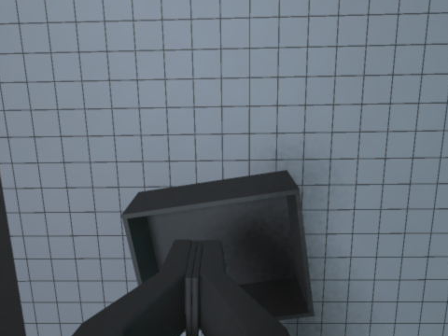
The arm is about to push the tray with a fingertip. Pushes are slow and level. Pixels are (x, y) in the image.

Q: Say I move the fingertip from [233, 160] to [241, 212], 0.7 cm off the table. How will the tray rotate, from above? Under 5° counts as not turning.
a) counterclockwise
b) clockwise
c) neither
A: b
